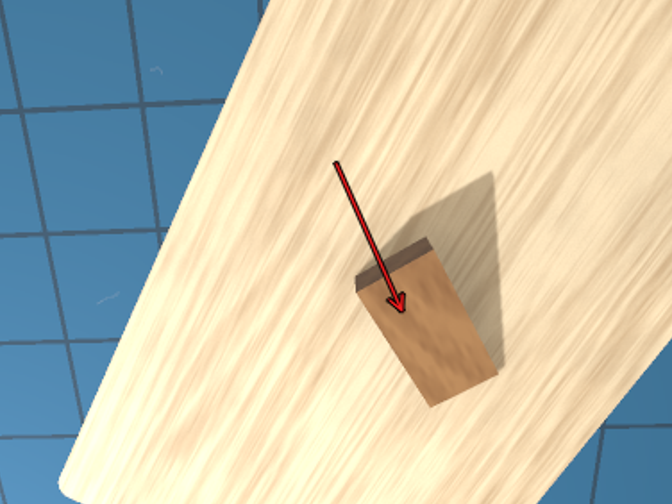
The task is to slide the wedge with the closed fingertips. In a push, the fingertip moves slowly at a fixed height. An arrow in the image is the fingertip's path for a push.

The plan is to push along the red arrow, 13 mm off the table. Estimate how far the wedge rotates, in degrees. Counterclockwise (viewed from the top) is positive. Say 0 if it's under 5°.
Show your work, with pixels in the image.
The push goes from (336, 163) to (401, 310).
In the image, it goes mostly down.
The center of mass is at (420, 313). Projected to the push's height, it's at (421, 317).
The push's line passes left of the center of mass.
Pushing down, left of the center of mass, turns it counterclockwise.
Answer: 7
